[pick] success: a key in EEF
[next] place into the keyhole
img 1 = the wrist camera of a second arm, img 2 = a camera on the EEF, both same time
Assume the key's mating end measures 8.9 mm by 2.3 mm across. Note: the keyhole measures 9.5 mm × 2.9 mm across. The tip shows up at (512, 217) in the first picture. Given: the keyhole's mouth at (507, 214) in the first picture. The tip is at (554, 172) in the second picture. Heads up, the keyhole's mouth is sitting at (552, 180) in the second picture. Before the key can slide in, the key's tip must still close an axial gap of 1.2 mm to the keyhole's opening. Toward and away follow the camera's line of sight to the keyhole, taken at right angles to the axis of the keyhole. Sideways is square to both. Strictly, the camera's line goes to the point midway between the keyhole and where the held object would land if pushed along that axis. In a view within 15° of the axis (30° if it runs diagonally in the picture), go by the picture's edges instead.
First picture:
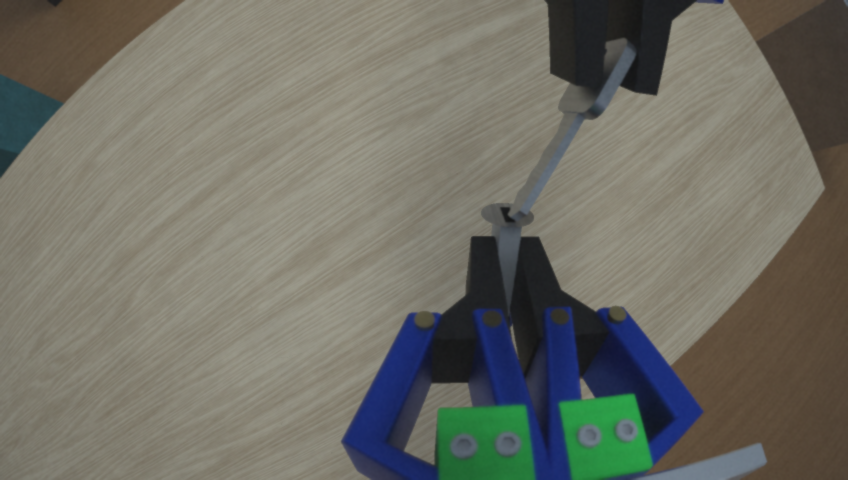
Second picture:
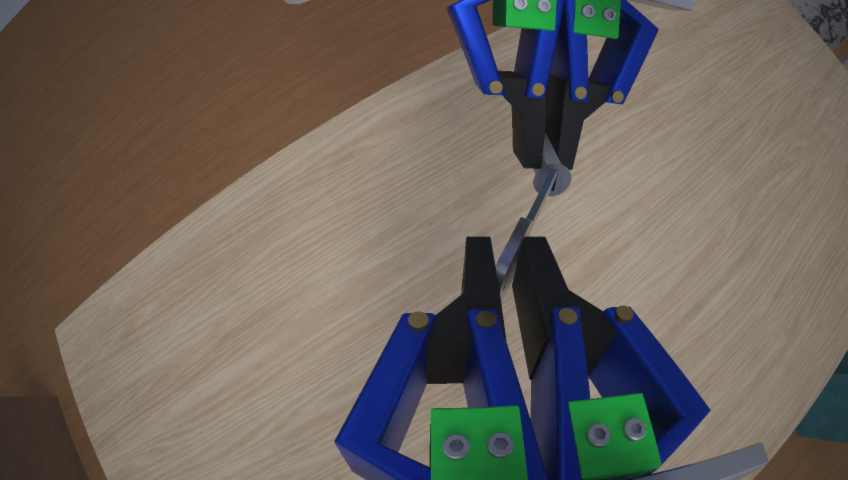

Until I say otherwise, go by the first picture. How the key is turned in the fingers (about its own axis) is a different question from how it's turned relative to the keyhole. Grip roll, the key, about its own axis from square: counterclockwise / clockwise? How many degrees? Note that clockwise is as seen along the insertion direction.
3° counterclockwise
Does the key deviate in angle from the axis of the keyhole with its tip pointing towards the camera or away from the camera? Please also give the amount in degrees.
20° towards
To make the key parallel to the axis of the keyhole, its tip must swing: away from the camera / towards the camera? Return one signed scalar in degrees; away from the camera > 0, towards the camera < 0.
+20
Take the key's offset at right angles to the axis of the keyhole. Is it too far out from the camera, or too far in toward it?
Too far in toward the camera, 4 mm.
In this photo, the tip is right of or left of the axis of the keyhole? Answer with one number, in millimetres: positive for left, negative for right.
-1
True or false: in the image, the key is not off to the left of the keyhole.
True
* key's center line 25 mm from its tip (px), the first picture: (561, 137)
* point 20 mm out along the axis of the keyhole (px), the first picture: (514, 145)
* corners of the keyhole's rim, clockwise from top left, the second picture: (551, 169), (558, 169), (553, 190), (546, 190)
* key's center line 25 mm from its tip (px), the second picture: (531, 220)
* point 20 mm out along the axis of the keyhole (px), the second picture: (566, 214)
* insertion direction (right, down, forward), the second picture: [0.00, -0.68, 0.74]
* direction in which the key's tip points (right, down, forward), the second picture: [0.49, -0.72, 0.49]
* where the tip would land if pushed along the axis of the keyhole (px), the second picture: (553, 170)
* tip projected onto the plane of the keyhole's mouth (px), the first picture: (512, 221)
